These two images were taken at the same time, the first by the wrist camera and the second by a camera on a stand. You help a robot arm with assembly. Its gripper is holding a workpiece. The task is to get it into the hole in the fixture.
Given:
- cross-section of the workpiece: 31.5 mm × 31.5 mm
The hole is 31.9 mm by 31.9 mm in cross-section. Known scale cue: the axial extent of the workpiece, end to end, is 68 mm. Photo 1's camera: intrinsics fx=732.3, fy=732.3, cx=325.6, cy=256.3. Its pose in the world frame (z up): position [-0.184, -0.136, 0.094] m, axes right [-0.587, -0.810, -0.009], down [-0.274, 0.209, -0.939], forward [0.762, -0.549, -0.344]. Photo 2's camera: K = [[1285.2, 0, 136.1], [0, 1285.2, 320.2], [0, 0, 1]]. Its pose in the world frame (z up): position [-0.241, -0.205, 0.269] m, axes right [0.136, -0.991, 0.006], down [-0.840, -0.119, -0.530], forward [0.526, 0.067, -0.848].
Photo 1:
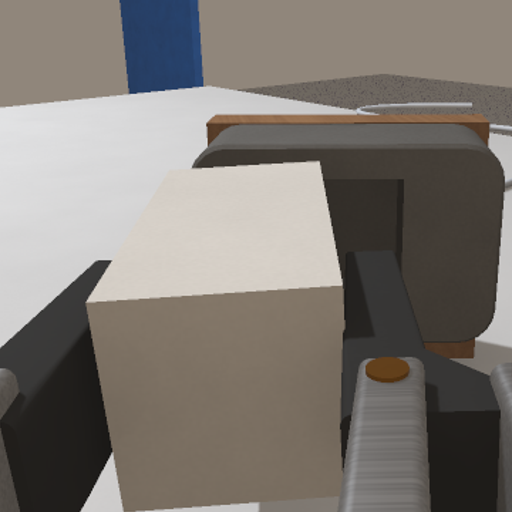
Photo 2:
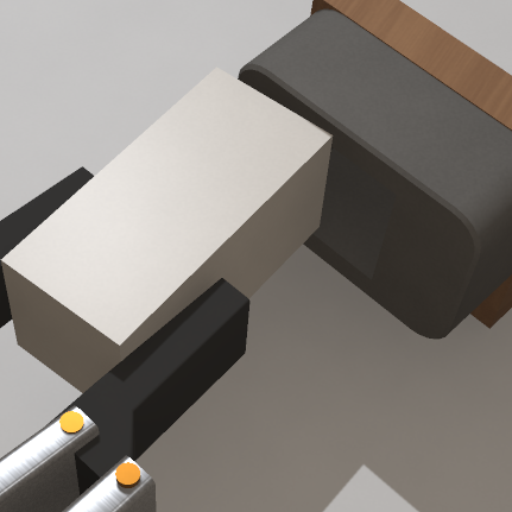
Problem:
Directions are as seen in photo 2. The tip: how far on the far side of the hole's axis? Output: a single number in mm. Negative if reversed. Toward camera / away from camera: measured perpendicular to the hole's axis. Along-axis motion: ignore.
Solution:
3.8

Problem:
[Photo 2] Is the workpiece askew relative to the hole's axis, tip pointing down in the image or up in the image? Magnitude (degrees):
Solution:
Up, 5 deg

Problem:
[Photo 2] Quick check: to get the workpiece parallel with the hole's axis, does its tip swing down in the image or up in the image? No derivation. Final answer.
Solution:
Down

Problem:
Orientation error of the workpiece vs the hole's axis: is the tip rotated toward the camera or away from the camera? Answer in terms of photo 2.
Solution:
Away

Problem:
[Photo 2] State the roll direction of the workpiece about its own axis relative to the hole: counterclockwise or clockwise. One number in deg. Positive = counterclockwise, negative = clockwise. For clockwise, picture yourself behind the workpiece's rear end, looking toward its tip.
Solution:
2

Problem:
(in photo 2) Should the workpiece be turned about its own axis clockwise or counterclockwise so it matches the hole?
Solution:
Clockwise
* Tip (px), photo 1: [251, 236]
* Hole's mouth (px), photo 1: [329, 249]
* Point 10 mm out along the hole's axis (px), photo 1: [328, 265]
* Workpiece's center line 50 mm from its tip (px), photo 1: [236, 340]
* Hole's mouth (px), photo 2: [328, 197]
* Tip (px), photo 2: [269, 148]
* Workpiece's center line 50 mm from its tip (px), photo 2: [123, 288]
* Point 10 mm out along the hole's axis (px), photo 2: [298, 222]
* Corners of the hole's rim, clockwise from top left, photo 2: [283, 110], [396, 194], [371, 280], [269, 200]
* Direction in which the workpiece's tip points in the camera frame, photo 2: [0.65, -0.64, 0.40]
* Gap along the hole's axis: 1.7 mm
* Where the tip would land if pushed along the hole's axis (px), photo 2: [274, 144]
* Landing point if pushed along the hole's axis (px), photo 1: [252, 234]
